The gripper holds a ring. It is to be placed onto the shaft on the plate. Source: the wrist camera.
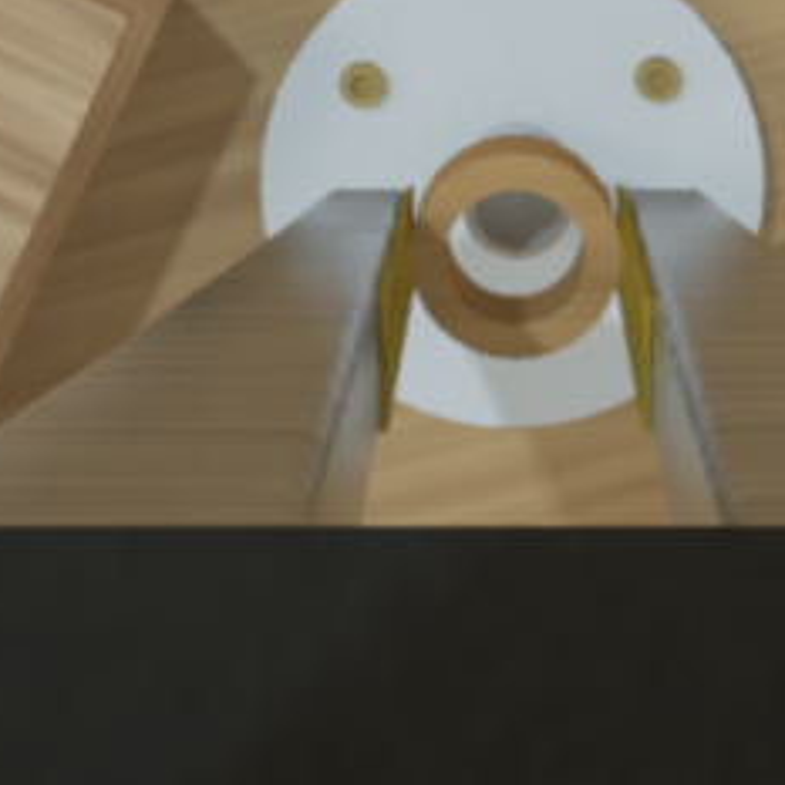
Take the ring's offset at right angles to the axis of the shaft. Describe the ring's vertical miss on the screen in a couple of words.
Too far down
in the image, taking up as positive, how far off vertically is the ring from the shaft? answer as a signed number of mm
-0.6 mm
